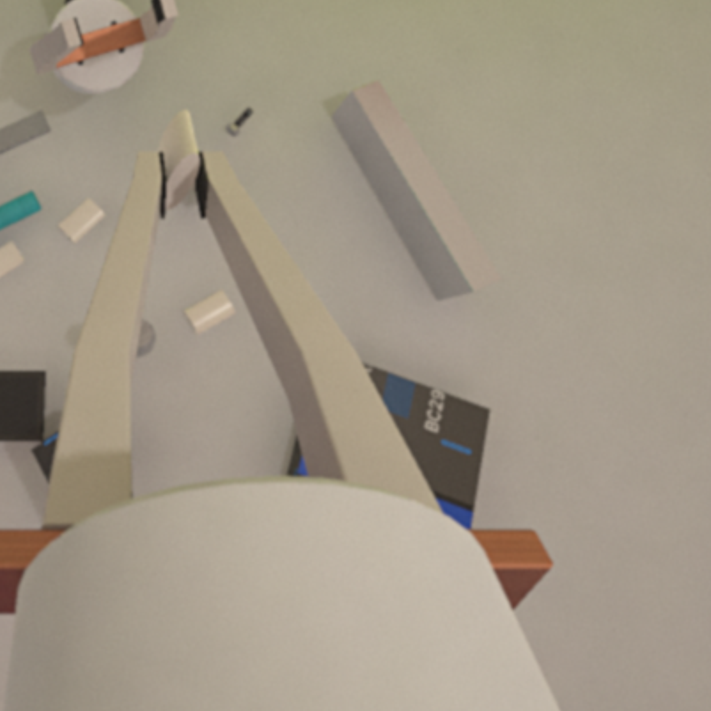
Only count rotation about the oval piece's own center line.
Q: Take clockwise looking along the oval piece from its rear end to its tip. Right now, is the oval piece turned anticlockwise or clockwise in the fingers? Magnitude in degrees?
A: 22° clockwise
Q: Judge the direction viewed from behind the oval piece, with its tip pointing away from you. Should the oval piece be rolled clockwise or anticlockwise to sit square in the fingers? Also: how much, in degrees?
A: 22° anticlockwise
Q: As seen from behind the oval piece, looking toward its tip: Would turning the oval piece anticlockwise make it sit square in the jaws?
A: Yes
